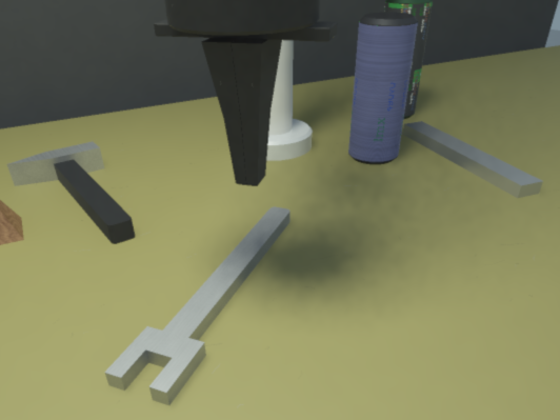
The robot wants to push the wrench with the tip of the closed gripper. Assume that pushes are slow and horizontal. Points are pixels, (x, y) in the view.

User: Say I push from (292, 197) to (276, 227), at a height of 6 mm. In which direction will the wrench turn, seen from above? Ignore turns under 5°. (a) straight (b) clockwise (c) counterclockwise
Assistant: a
